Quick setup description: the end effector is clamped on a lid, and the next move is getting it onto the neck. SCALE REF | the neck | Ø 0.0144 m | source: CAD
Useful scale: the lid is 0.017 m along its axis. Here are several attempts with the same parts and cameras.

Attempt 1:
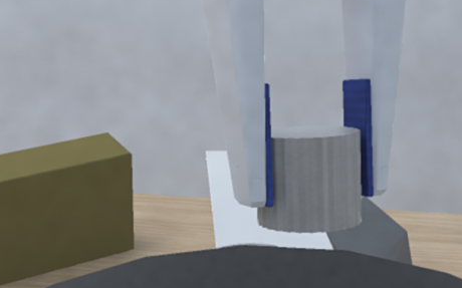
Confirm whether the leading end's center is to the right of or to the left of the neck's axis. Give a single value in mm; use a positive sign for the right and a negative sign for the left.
12.1
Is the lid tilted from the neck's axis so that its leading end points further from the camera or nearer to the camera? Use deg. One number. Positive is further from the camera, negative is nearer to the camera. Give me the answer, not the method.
2
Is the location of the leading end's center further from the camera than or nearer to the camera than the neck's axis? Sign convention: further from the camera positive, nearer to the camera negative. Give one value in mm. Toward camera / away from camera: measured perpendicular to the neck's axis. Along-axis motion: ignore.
5.3
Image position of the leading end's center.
x=309, y=221

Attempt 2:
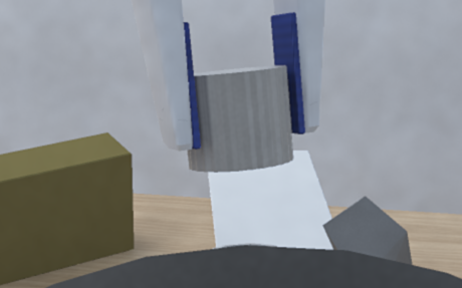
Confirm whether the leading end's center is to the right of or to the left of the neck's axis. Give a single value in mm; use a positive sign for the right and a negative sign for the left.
-0.2
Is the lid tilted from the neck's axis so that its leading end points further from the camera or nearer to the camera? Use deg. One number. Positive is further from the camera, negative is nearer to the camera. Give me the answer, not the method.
2
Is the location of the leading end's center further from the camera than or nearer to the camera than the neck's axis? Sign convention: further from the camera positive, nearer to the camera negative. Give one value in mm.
1.7
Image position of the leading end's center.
x=241, y=163

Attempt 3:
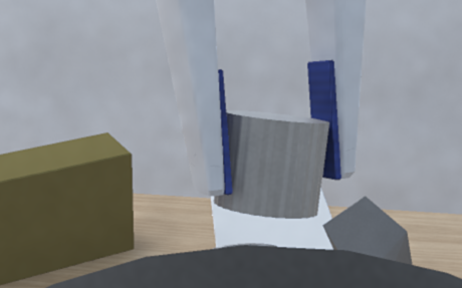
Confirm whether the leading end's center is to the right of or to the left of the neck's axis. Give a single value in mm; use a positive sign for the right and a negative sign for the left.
4.0
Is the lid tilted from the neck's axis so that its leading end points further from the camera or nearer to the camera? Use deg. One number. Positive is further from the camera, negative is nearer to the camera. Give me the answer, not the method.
0
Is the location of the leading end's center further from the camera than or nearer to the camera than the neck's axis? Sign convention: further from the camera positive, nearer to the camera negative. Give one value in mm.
2.1
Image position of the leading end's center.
x=265, y=207

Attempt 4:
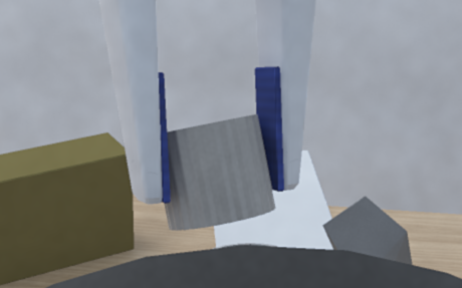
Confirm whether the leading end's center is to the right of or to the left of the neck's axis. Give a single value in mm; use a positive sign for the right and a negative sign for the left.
-4.0
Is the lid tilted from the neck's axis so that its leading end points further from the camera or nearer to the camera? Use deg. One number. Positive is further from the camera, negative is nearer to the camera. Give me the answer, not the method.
-4
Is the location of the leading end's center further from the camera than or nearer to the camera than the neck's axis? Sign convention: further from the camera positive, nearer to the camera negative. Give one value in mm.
-4.9
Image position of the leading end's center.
x=222, y=218

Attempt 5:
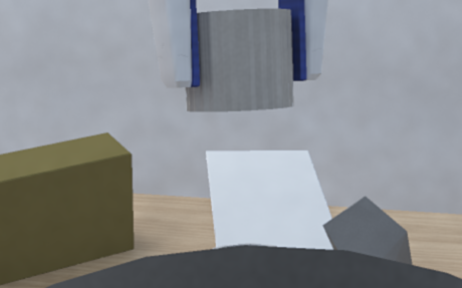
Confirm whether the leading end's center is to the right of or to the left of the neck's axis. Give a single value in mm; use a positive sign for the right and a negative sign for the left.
0.0
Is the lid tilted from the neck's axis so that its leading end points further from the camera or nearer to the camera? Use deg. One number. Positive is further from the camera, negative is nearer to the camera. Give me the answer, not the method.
0
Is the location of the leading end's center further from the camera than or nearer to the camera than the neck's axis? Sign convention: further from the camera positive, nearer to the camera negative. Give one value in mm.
0.0
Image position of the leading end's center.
x=239, y=108

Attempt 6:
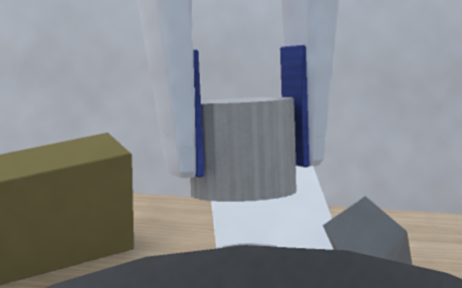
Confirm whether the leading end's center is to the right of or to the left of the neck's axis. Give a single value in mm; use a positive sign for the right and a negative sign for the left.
0.0
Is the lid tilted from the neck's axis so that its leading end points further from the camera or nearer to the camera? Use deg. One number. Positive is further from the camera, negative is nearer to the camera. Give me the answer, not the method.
0
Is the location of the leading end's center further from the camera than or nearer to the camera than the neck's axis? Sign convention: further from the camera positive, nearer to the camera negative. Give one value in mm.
-0.1
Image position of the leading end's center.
x=243, y=193

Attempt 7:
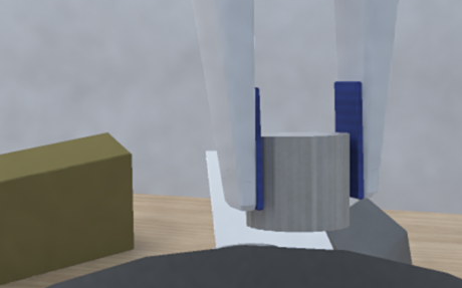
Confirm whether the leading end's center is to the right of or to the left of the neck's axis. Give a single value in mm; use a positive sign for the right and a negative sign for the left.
10.0
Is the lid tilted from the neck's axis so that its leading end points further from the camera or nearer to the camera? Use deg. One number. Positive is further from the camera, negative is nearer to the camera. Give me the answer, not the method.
-2
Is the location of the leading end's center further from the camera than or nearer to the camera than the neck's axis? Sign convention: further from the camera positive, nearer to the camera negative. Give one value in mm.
4.9
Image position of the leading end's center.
x=297, y=224

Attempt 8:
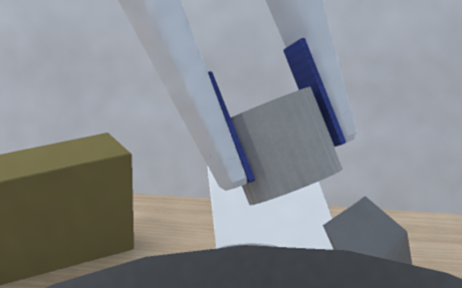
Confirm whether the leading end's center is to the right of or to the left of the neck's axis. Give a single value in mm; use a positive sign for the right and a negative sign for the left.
10.0
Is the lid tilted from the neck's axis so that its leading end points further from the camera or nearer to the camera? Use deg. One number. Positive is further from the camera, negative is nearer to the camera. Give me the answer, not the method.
-5
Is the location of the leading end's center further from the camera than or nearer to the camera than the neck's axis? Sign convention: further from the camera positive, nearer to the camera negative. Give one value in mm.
10.7
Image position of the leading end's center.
x=295, y=187
